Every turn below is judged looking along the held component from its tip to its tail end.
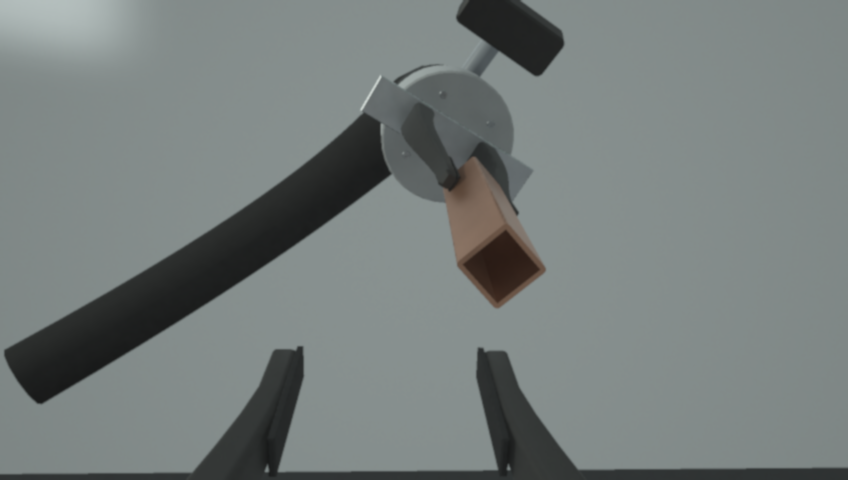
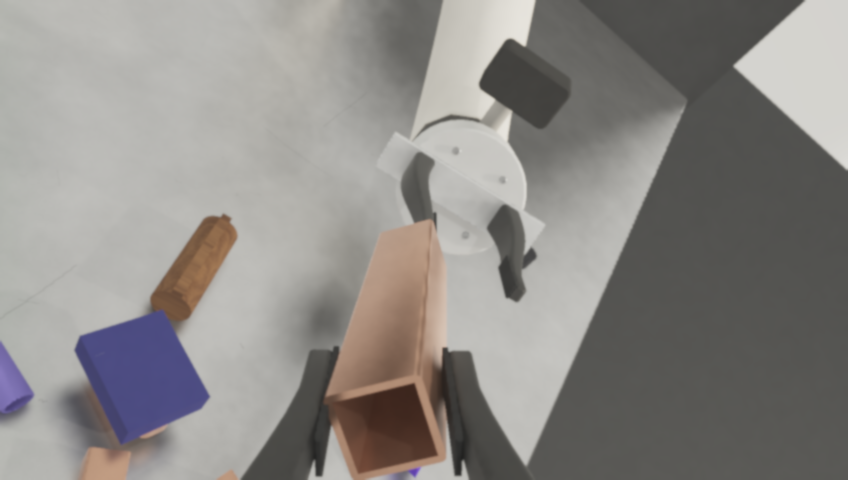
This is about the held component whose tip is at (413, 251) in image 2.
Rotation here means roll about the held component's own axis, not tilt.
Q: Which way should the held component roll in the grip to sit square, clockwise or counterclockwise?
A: counterclockwise
